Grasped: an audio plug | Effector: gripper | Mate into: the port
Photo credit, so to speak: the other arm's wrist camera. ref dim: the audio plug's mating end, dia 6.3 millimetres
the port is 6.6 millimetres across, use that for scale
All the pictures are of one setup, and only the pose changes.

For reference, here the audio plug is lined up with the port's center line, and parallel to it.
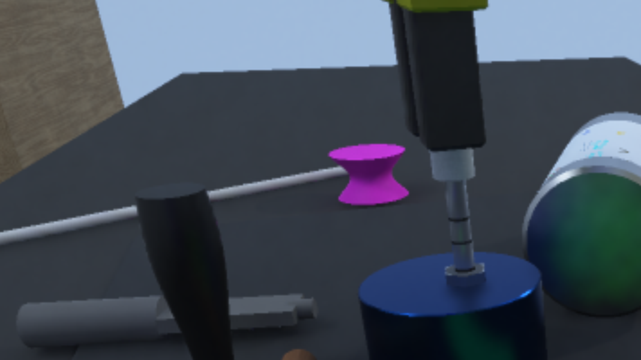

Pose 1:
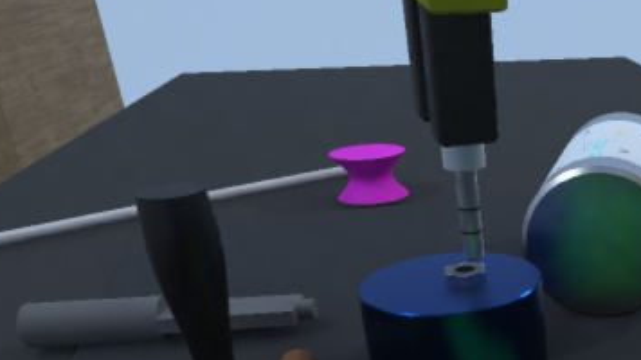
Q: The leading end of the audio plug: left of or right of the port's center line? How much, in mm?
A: right, 3.3 mm

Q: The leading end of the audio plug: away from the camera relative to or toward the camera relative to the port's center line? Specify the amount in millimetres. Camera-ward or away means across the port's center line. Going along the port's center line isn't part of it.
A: toward, 1.7 mm

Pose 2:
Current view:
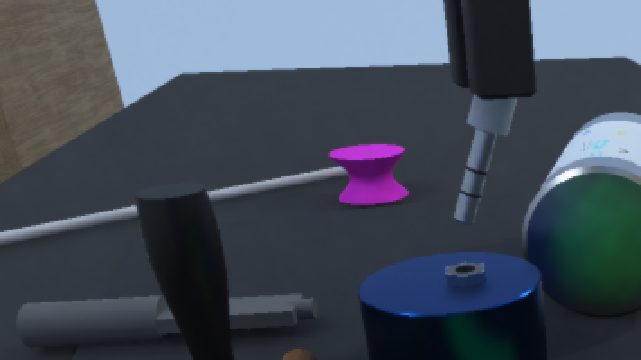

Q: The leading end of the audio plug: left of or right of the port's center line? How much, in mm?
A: right, 1.1 mm

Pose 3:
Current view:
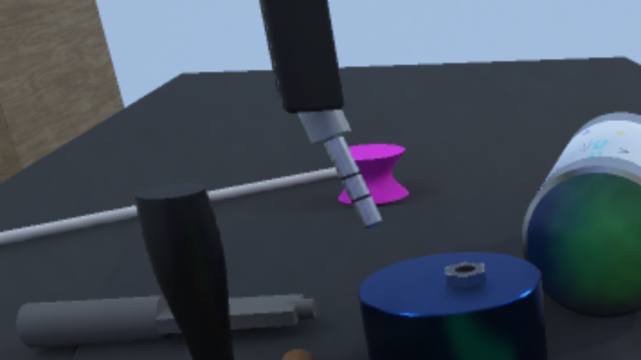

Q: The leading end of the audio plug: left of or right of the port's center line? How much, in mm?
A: left, 26.0 mm

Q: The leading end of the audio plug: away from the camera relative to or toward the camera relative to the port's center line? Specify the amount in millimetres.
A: away, 18.5 mm

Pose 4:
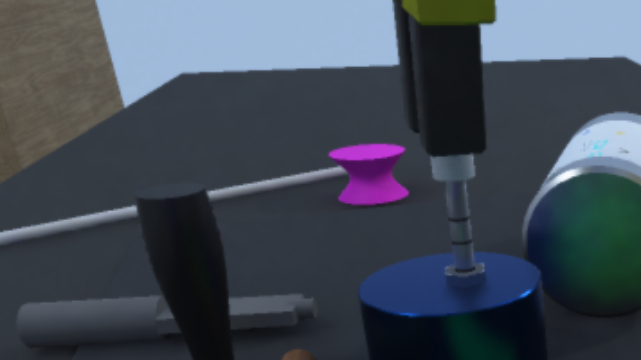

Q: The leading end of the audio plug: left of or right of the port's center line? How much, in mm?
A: 0.0 mm

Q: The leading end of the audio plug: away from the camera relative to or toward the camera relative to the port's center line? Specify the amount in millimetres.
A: 0.0 mm

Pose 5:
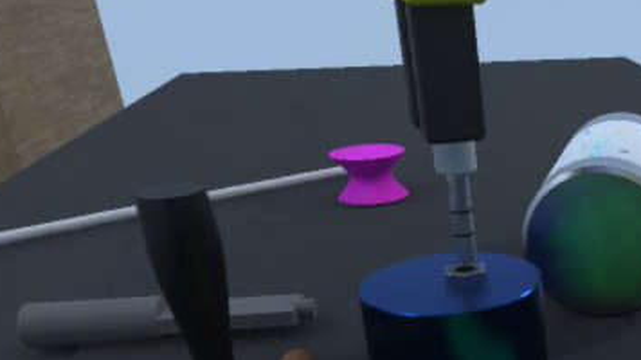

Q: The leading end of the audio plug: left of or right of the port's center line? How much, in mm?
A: right, 0.9 mm

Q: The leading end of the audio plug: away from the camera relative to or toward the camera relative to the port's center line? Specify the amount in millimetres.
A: away, 3.6 mm
